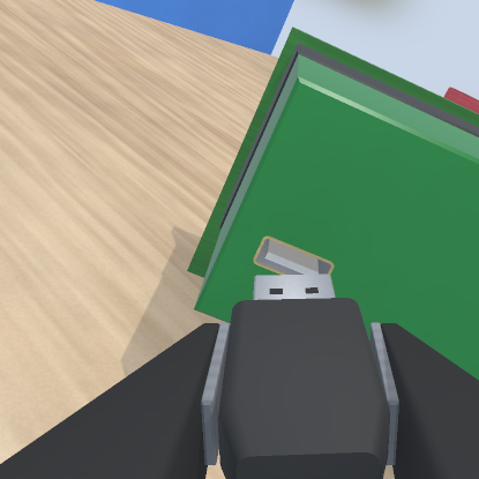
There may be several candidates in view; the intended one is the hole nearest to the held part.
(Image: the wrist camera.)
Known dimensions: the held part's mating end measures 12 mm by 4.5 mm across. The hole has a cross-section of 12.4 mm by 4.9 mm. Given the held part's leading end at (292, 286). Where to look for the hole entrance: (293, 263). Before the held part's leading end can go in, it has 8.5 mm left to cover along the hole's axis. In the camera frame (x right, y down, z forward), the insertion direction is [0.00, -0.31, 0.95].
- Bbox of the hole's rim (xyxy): [255, 237, 332, 287]
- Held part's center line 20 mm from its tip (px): (298, 360)
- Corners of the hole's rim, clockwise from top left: (266, 237), (332, 264), (320, 287), (255, 261)
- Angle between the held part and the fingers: 3 degrees
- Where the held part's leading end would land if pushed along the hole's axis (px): (293, 263)
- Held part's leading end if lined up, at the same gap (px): (293, 286)

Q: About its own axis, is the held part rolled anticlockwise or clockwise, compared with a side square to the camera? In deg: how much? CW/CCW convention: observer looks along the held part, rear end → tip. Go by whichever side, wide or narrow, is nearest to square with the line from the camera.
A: 4 degrees clockwise

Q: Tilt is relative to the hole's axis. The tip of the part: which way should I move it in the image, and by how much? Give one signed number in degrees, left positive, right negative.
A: -3°

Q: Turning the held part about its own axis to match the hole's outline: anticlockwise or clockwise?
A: Clockwise

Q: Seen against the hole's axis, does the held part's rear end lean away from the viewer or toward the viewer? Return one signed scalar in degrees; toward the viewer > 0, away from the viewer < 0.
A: 1
